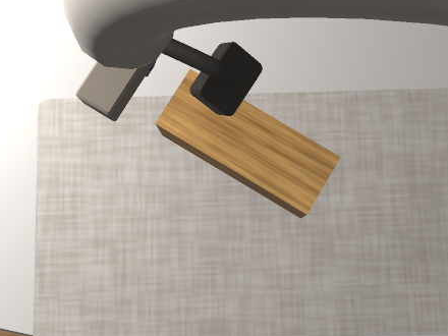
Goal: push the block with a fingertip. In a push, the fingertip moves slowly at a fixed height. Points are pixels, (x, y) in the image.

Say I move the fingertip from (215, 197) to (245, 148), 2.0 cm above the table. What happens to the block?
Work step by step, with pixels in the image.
In the image, it goes mostly up.
The center of mass is at (247, 145).
The push's line passes through the center of mass.
Pushing up, through the center of mass, slides it with almost no turn.
Answer: It slides along with almost no turn.
